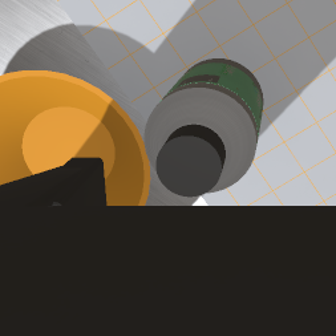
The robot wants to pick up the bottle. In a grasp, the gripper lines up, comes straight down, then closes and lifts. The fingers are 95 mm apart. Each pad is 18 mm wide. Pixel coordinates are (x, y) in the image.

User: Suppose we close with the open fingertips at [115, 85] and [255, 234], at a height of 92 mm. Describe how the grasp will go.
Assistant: It's held firmly, and lifts cleanly.
